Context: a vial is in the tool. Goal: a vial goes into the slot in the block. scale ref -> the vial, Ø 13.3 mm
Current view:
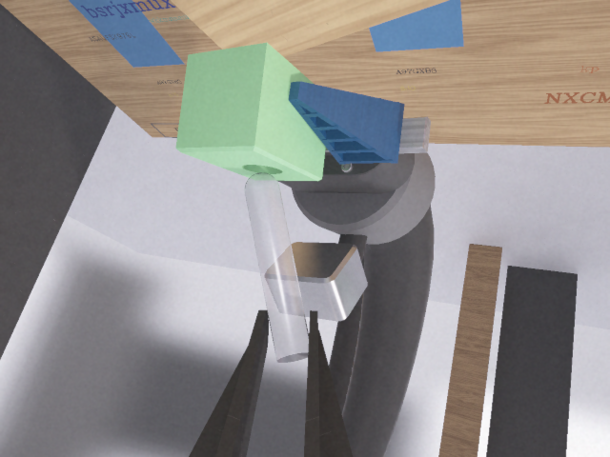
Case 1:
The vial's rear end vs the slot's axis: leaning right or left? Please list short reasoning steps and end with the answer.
Tip at (258, 173)
50 mm back along its center line: (284, 305)
If it were straight, that would be at (243, 306)
The difference has a component of 40.8 px right
At about 2.73 px/mm, that's 40.8 / 2.73 = 14.9 mm
Its rear end leans asin(14.9 / 50) = 17° that way, so its tip points left
Final answer: right
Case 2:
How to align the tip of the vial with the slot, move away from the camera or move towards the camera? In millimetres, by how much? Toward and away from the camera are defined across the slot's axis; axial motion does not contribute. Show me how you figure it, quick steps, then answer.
Tip at (258, 173), slot at (262, 169)
Gap along the axis ≈ 0.5 mm
Pushed straight in, it lands at (259, 172)
Its miss has a component of 2.8 px away from the camera
Scale that way ≈ 0.5 px/mm
Offset = 2.8 / 0.5 = 5.6 mm
Final answer: towards, 5.6 mm
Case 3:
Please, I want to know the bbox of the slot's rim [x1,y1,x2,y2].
[241, 164, 282, 174]
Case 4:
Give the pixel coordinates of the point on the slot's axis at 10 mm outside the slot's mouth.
(258, 196)
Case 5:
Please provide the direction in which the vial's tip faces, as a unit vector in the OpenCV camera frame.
[-0.20, -0.98, 0.07]
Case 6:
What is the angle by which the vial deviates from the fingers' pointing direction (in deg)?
69°
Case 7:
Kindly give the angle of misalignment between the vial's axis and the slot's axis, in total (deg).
18°
